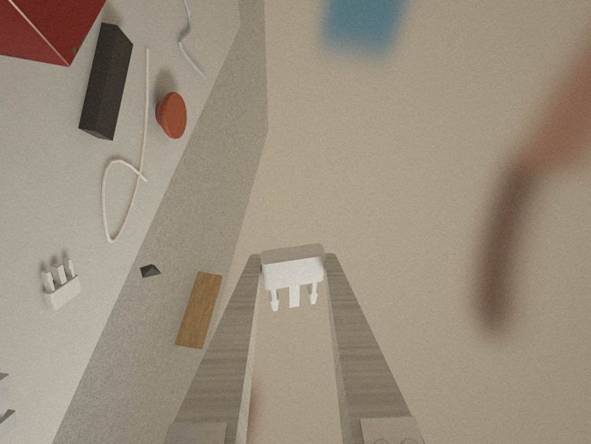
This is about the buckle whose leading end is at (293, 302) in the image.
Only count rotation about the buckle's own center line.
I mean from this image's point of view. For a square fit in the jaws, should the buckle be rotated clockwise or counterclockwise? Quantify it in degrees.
10° clockwise
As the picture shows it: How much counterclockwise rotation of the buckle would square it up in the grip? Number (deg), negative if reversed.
-10
